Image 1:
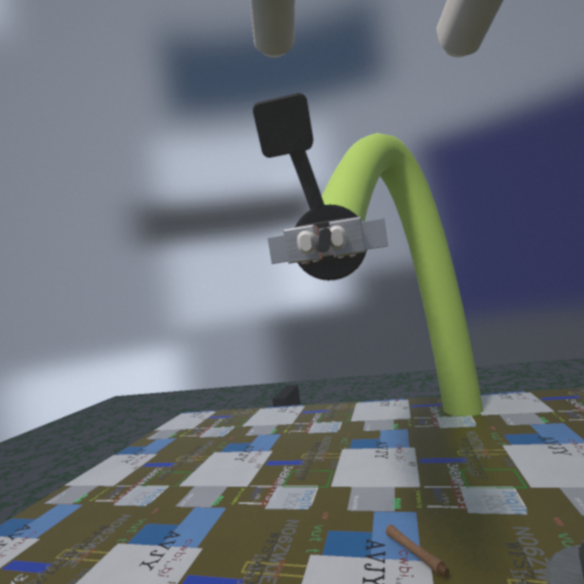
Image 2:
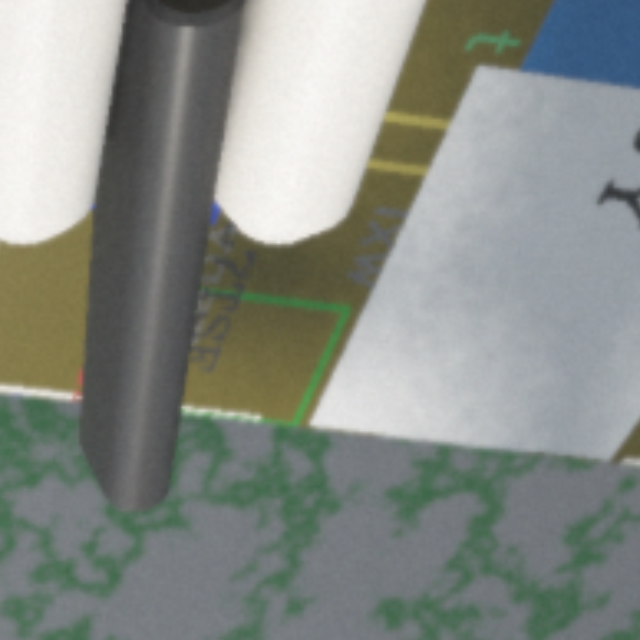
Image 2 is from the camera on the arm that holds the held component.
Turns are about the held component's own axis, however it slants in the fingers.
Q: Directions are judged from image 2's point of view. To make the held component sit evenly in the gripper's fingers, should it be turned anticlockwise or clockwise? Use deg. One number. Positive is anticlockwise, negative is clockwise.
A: -16.3

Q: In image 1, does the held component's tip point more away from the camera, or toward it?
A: Toward

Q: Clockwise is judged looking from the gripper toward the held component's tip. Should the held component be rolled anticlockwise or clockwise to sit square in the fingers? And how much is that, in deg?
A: Clockwise, 16.3°

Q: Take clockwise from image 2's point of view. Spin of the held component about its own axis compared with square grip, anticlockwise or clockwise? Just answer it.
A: Anticlockwise
